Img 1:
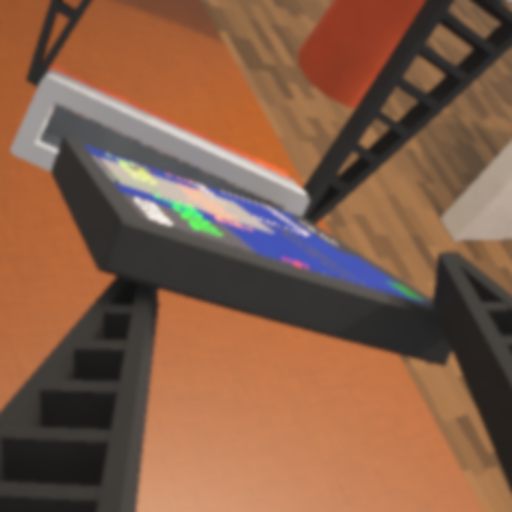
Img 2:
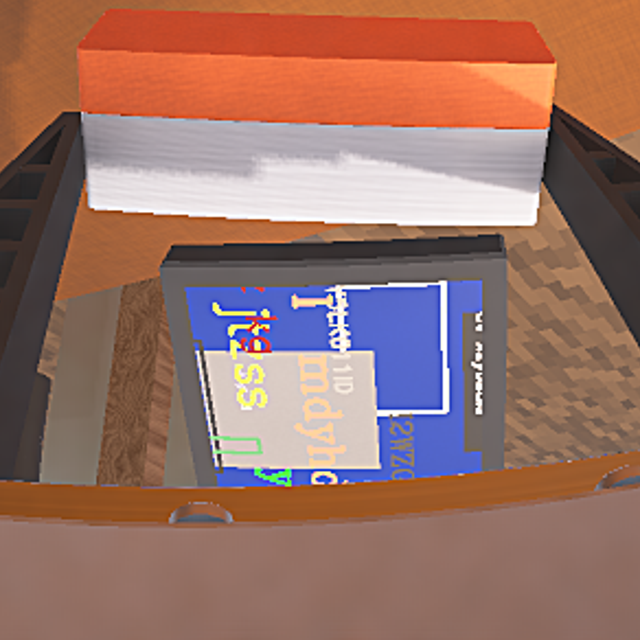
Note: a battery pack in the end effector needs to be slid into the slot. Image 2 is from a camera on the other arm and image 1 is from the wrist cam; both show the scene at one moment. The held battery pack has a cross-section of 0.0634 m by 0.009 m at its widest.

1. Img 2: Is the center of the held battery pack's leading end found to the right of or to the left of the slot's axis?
right
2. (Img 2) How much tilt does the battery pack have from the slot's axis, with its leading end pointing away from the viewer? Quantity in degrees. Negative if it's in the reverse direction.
5
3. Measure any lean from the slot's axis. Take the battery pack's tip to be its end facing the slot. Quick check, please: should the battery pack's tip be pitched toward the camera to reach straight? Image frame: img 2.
Yes
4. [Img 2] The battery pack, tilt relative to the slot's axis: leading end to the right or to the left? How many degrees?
7 degrees left
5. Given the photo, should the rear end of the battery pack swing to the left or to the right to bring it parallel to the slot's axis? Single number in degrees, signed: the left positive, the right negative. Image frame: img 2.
7
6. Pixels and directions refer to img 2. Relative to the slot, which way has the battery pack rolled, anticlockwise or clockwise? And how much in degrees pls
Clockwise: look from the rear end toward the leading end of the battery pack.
5 degrees anticlockwise
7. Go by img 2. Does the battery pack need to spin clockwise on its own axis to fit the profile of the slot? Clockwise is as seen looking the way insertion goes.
yes
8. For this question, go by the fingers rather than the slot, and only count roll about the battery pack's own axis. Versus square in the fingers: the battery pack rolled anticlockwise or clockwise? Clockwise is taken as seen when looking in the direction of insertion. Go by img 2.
clockwise
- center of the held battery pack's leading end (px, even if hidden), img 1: (179, 194)
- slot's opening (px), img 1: (162, 176)
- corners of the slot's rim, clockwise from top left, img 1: (55, 104), (282, 208), (265, 242), (38, 141)
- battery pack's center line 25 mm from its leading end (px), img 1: (205, 217)
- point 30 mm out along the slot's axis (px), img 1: (170, 205)
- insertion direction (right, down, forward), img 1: [-0.15, -0.17, 0.97]
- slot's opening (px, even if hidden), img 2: (312, 190)
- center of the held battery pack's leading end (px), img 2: (331, 250)
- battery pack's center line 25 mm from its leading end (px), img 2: (340, 362)
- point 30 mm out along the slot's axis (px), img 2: (307, 325)
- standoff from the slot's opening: 12.7 mm
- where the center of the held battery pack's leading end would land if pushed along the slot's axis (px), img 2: (334, 190)
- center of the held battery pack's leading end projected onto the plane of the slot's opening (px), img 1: (175, 182)
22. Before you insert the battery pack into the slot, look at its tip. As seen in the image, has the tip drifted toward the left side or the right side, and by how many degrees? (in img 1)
The left side, 8 degrees
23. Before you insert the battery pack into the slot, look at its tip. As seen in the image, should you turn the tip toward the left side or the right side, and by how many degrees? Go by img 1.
The right side, 8 degrees
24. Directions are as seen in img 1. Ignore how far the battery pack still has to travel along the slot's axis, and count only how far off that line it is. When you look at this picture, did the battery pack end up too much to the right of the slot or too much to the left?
right
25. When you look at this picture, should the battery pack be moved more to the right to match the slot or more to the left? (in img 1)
left
